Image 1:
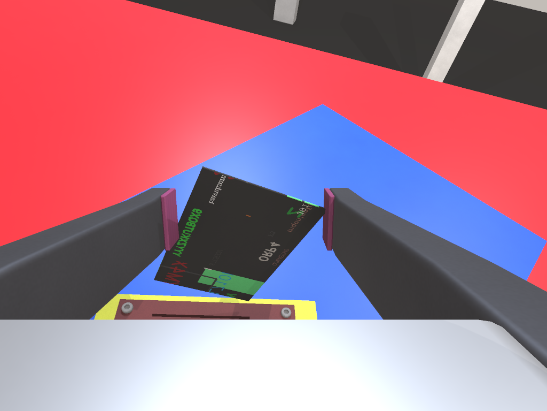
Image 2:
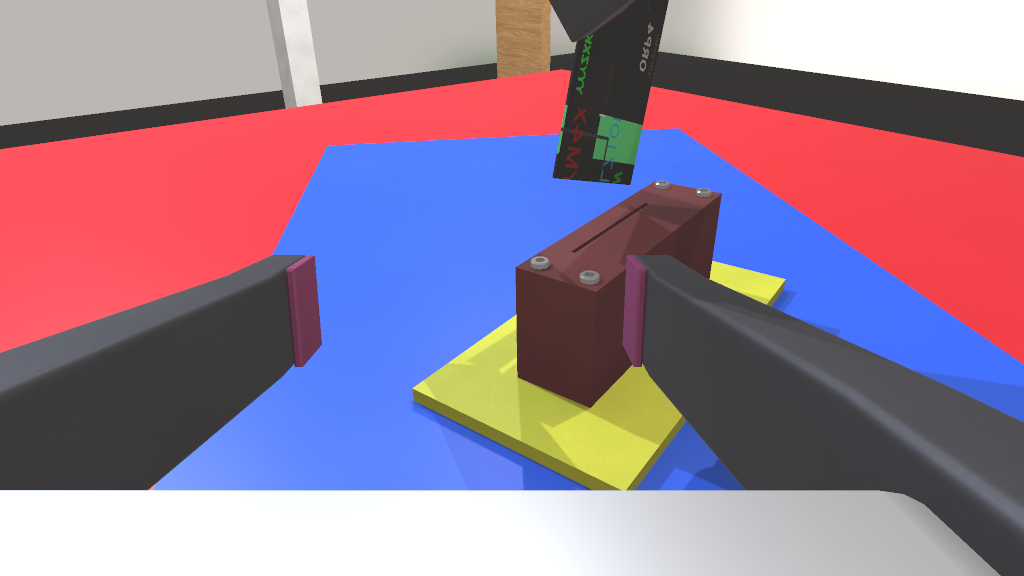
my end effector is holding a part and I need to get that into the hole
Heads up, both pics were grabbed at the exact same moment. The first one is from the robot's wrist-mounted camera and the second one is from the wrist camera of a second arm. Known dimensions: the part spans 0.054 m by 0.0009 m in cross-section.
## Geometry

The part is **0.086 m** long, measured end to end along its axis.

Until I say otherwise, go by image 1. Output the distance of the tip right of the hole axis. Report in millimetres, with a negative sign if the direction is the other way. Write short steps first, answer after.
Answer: Tip at [203, 290], hole at [201, 316]
Gap along the axis ≈ 14.7 mm
Pushed straight in, it lands at [203, 303]
Its miss has a component of 2.2 px right
Scale that way ≈ 1.78 px/mm
Offset = 2.2 / 1.78 = 1.2 mm
Final answer: 1.2

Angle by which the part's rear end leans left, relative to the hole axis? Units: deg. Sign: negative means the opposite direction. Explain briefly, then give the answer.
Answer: Tip at [203, 290]
50 mm back along its center line: [236, 240]
If it were straight, that would be at [202, 235]
The difference has a component of 33.8 px right
At about 2.23 px/mm, that's 33.8 / 2.23 = 15.2 mm
Its rear end leans asin(15.2 / 50) = 18° that way, so its tip points left
Final answer: -18

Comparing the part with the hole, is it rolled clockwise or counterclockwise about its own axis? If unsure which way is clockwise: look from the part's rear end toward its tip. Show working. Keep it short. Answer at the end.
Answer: Across its tip, its midline runs from [156, 280] to [246, 300]
Matched to the hole, that would run from [156, 281] to [246, 298]
So it's rolled about 2° clockwise
Final answer: clockwise

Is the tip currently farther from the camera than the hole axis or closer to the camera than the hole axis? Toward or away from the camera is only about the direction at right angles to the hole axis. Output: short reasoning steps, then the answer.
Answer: Image 1: tip at [203, 290], hole at [201, 316]
Image 2: tip at [595, 181], hole at [613, 225]
Let g be the gap along the axis, d the offset away from image 1's camera, and s the offset to the right in image 1
s ≈ 1.3 mm
In image 1 it looks 13.6 mm out along the axis: 0.42 g + 0.91 d - 0.01 s = 13.6
In image 2 it looks 15.1 mm out along the axis: 0.93 g + 0.13 d + 0.36 s = 15.1
Solving: g = 14.6 mm, d = 8.2 mm
Final answer: farther
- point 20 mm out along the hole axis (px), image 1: [201, 299]
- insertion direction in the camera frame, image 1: [-0.13, 0.67, 0.73]
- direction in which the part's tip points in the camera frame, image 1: [-0.43, 0.62, 0.66]
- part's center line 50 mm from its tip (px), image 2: [624, 32]
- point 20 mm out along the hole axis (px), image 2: [616, 171]
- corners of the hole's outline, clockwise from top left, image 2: [572, 250], [644, 203], [647, 204], [576, 251]
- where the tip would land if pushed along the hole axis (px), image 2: [593, 220]
